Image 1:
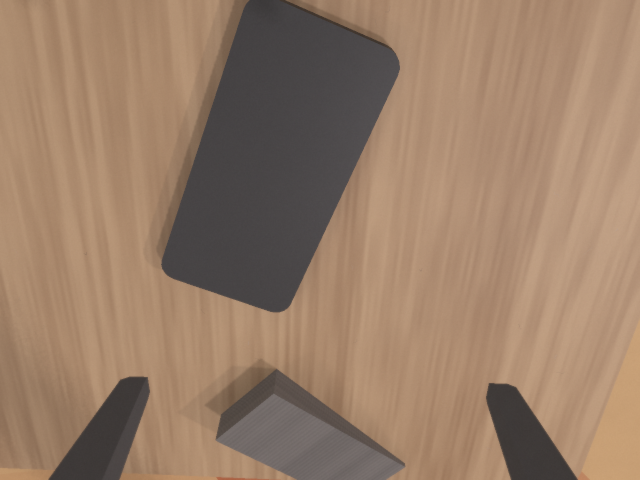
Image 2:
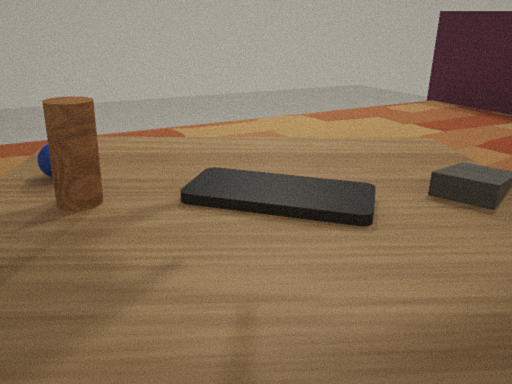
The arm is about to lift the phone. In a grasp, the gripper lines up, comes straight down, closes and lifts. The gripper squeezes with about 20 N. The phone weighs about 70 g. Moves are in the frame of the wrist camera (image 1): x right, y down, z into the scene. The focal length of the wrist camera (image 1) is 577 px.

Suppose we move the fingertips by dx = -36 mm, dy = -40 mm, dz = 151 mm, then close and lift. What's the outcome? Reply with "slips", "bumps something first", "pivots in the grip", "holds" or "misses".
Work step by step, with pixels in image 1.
Open fingertips: (166, 230) and (329, 233)
Their height above the table: 3 mm
Way in: clear.
The fingers overlap it by 6 mm from their tips.
Width at the pads: 76 mm
Once gripped, the pads press on it about 20° from head-on.
Weight: about 70 g
Center of mass: (270, 172), 36 mm horizontally from the middle of where it's gripped
The pads can hold that.
Answer: holds

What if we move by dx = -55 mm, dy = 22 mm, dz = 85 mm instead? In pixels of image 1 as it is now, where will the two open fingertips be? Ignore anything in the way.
(71, 386) and (281, 390)

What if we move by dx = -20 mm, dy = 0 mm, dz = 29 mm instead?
(110, 359) and (391, 364)

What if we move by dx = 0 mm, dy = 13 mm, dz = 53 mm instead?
(195, 383) and (441, 388)

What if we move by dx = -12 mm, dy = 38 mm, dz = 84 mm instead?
(183, 427) and (394, 430)

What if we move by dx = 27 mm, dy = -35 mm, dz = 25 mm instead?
(268, 240) and (555, 245)

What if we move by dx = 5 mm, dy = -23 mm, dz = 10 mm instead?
(178, 285) and (495, 291)
